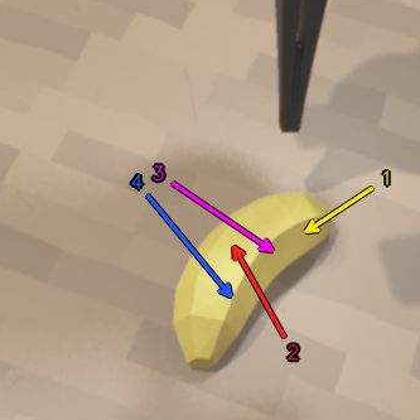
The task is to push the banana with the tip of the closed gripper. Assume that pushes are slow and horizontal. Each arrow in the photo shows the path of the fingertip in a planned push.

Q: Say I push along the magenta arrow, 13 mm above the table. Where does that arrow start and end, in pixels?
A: From (173, 183) to (271, 250)

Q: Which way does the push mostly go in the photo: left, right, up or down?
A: right

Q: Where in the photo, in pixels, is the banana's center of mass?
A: (246, 262)

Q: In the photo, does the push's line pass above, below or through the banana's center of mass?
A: Above it

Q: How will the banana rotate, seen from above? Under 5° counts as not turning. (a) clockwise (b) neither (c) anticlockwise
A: a
